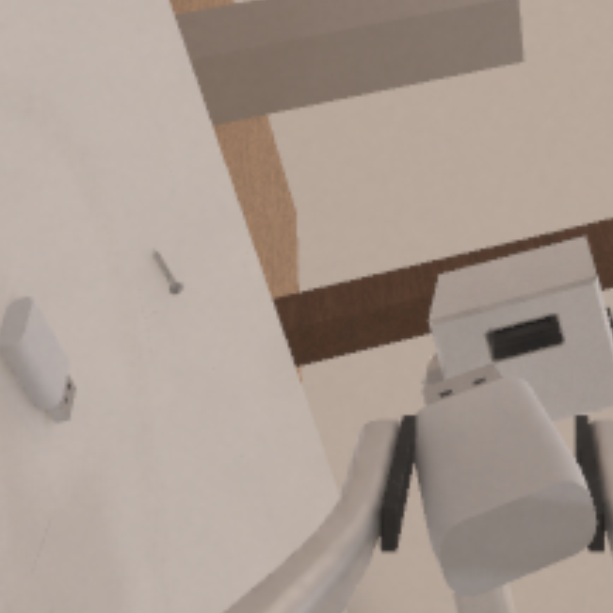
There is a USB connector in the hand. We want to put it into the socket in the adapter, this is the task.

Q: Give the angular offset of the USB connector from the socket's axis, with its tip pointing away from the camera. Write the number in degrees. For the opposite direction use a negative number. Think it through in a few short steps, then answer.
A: Tip at [461, 388]
30 mm back along its center line: [494, 474]
If it were straight, that would be at [448, 506]
The difference has a component of 29.8 px towards the camera
At about 8.04 px/mm, that's 29.8 / 8.04 = 3.7 mm
Its tail end leans asin(3.7 / 30) = 7° that way, so its tip points away from the camera
Answer: 7
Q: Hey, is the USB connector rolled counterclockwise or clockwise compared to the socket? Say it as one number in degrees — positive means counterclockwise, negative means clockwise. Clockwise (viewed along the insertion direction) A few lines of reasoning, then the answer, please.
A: Across its tip, its midline runs from [424, 402] to [497, 375]
Matched to the socket, that would run from [424, 402] to [497, 375]
So it's rolled about 0°
Answer: 0
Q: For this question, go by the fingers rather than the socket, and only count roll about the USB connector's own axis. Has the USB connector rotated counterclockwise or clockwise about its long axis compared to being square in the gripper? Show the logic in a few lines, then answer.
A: Across its tip, its midline runs from [424, 402] to [497, 375]
Square in the fingers, that would run from [423, 391] to [498, 386]
So it's rolled about 15° counterclockwise
Answer: Counterclockwise
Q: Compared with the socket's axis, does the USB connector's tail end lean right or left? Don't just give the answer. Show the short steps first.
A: Tip at [461, 388]
30 mm back along its center line: [494, 474]
If it were straight, that would be at [448, 506]
The difference has a component of 45.3 px right
At about 8.04 px/mm, that's 45.3 / 8.04 = 5.6 mm
Its tail end leans asin(5.6 / 30) = 11° that way, so its tip points left
Answer: Right
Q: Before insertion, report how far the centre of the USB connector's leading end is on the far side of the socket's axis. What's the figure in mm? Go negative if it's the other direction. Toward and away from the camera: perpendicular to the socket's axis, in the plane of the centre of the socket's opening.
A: 3.1
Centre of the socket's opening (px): [525, 337]
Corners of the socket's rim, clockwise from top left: [485, 332], [556, 314], [564, 342], [493, 361]
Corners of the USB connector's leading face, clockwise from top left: [421, 387], [493, 361], [500, 389], [428, 416]
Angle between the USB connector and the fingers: 13°
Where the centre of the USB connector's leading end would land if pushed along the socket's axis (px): [465, 353]
